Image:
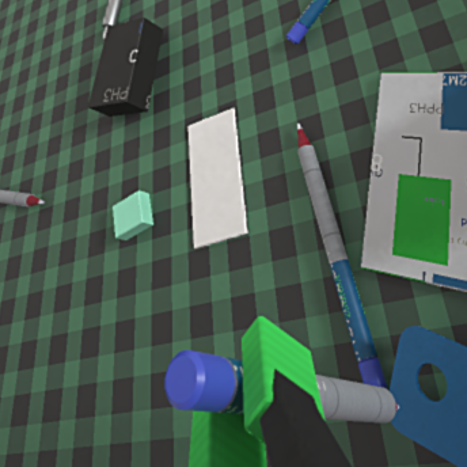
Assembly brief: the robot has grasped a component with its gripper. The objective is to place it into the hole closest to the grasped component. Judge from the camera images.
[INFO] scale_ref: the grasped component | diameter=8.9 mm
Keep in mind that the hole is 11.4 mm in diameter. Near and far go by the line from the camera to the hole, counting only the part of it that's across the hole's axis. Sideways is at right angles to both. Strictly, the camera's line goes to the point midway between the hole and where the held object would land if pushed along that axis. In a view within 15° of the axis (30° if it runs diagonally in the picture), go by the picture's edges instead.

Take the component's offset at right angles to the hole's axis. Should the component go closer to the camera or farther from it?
Closer
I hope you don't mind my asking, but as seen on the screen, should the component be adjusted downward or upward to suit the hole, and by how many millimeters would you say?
Upward, 5.2 mm
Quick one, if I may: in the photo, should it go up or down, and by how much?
Up, 5.2 mm
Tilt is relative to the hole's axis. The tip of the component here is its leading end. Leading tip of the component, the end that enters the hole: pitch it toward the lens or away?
Toward the lens
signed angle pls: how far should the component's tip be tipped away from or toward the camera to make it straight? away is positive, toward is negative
-3°
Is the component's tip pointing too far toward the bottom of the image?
Yes
